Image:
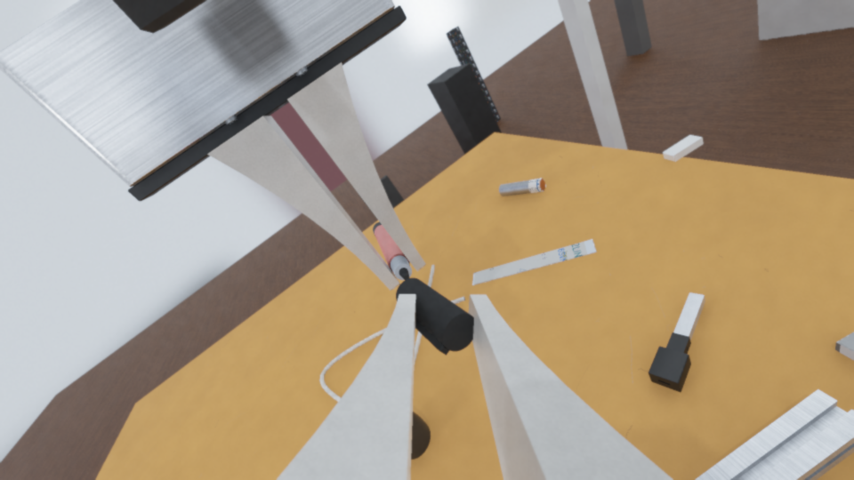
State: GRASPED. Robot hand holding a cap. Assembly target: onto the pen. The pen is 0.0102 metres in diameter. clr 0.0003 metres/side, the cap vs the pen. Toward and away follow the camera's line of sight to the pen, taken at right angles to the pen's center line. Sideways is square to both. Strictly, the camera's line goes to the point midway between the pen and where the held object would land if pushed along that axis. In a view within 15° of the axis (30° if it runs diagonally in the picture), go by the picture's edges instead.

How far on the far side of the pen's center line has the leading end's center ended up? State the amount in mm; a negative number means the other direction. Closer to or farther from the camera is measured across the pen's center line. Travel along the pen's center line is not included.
-1.4
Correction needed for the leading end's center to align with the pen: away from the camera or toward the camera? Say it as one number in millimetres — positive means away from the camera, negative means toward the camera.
1.4
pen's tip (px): [406, 278]
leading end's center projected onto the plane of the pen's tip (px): [402, 277]
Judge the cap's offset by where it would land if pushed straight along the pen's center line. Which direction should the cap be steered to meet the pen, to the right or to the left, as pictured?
It should be steered to the right.
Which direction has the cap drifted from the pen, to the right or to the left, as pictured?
It has drifted to the left.
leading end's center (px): [410, 292]
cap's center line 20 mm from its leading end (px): [432, 310]
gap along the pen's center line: 19.5 mm
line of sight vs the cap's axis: 35°
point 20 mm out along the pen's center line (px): [415, 293]
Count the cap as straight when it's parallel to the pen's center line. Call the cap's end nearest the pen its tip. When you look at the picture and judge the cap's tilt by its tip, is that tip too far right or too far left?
The tip is too far left.
